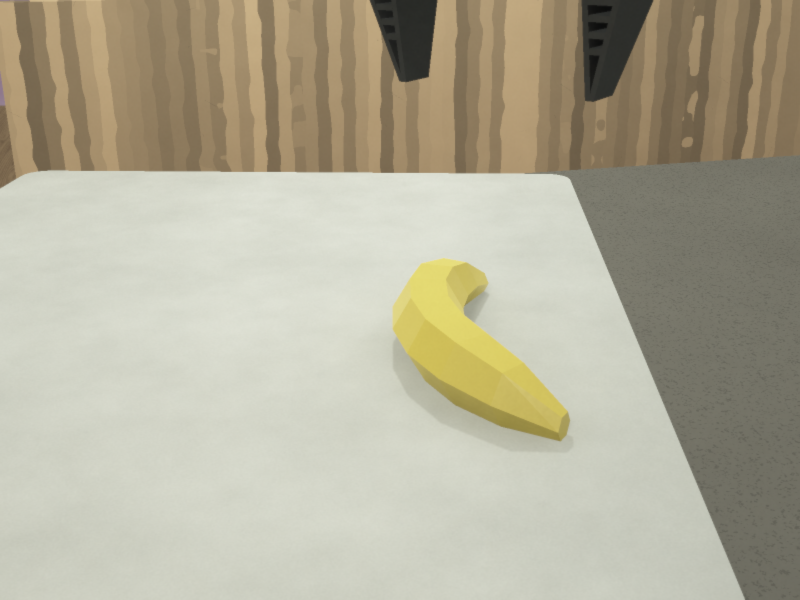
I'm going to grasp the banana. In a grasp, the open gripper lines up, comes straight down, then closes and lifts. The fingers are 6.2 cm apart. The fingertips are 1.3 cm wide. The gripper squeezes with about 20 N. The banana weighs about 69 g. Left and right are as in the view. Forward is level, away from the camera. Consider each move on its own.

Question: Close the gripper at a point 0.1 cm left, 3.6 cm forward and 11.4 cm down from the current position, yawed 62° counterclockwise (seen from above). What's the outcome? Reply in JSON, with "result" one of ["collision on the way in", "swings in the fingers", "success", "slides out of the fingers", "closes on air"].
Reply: {"result": "success"}

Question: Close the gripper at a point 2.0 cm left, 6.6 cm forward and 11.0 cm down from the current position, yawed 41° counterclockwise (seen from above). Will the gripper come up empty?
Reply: No.
